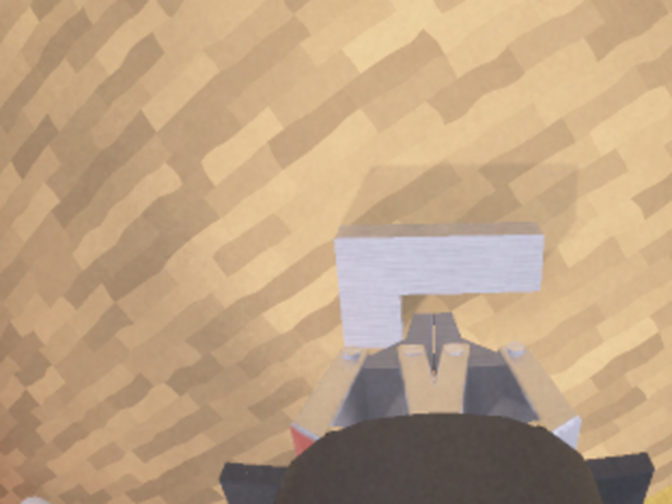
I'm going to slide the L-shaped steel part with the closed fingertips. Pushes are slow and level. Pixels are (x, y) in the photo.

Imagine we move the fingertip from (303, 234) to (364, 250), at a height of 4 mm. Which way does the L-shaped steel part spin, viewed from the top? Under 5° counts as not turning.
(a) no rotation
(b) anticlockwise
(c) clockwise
a
